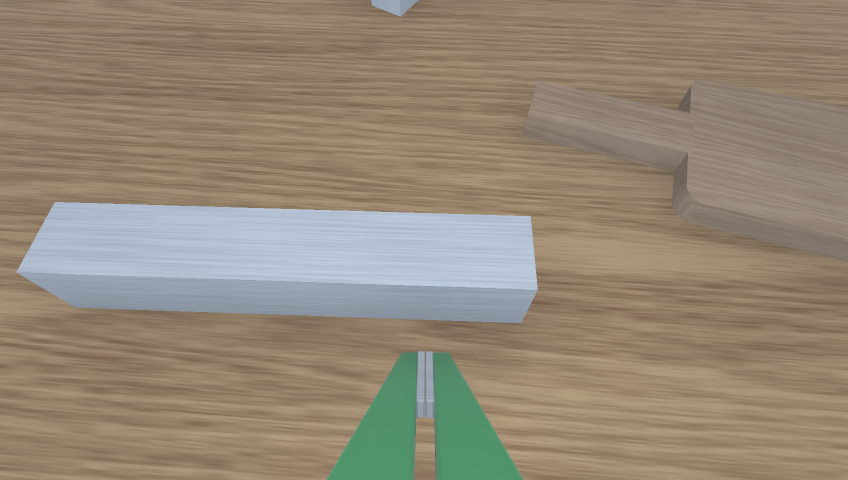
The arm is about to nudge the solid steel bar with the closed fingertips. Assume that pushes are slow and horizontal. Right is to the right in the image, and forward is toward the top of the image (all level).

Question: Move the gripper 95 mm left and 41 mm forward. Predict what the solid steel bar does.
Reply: It slides, and turns clockwise by about 10° (seen from above).

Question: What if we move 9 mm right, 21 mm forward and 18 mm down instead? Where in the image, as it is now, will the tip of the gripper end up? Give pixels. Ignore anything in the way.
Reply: (448, 319)

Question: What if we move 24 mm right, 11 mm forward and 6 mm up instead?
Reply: (497, 320)
